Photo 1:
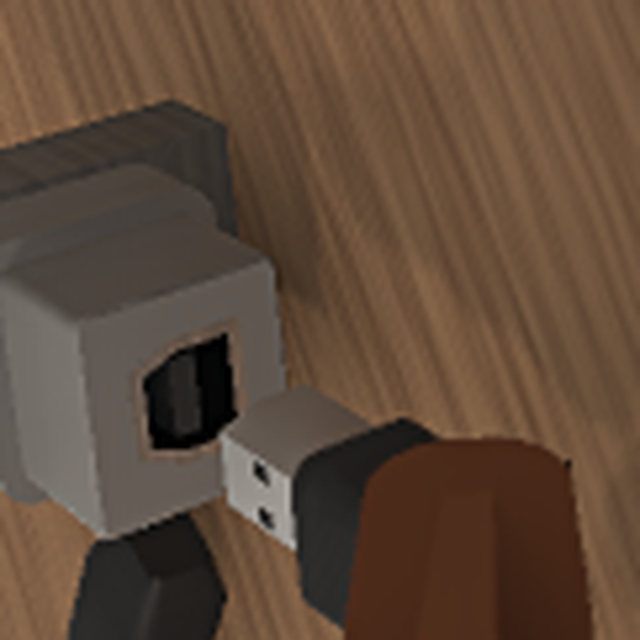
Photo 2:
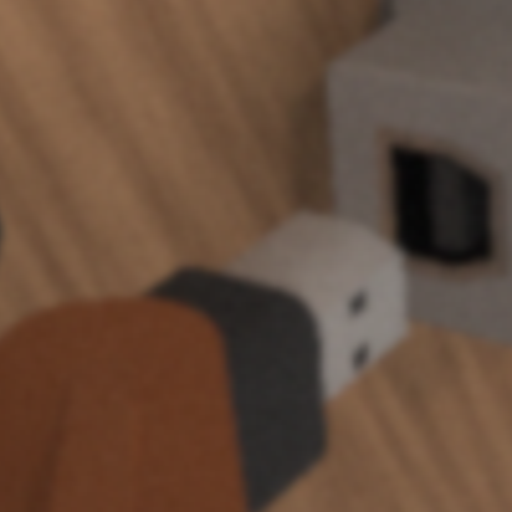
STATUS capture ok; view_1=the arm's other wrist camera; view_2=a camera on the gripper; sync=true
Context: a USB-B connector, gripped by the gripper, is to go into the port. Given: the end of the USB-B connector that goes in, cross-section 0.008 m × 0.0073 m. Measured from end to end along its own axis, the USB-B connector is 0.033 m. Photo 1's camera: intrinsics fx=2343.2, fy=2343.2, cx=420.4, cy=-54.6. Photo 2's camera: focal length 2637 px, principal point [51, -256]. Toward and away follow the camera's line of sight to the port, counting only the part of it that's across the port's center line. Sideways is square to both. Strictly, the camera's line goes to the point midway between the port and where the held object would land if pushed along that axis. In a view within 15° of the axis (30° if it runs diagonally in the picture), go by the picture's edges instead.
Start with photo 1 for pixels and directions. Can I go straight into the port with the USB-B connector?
Yes. It's lined up and straight, so slide it straight in.
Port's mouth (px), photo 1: [190, 397]
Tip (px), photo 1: [266, 449]
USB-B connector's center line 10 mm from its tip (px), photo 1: [342, 499]
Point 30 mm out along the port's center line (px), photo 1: [416, 548]
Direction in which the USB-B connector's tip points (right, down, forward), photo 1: [-0.57, -0.17, 0.80]
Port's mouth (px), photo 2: [441, 209]
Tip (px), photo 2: [355, 278]
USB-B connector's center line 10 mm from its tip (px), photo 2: [269, 347]
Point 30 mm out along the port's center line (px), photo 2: [186, 415]
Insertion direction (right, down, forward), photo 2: [0.60, -0.26, 0.75]
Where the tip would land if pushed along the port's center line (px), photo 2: [442, 209]
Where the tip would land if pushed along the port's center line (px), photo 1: [189, 398]
